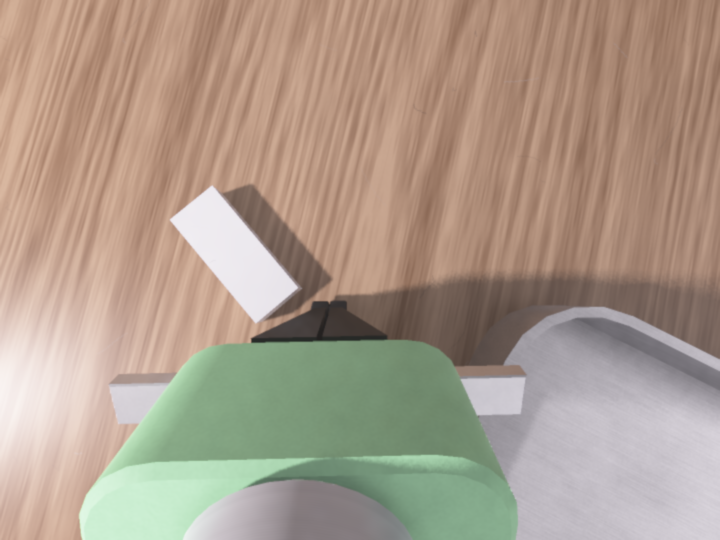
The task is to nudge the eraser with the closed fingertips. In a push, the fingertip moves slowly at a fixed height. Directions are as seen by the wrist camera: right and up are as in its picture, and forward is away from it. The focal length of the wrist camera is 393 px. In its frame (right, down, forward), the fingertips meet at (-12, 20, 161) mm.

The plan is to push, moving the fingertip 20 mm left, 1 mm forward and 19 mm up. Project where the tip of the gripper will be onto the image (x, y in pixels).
(281, 272)

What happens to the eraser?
It slides, and turns counterclockwise by about 10° (seen from above).
